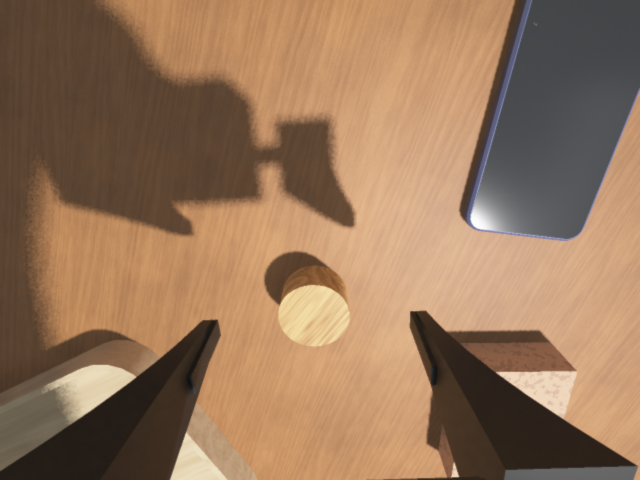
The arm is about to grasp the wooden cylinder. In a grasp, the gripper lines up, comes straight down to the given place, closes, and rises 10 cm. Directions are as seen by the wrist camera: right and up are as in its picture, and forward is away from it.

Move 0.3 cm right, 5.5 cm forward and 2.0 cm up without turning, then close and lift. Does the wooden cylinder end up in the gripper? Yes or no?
No

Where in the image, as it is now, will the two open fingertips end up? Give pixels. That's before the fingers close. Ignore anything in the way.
(248, 273) and (392, 267)

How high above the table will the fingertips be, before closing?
0.8 cm

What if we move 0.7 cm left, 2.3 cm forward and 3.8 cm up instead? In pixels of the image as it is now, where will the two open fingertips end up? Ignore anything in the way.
(218, 245) and (386, 236)

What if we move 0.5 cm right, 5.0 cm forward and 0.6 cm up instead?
(250, 298) and (398, 291)
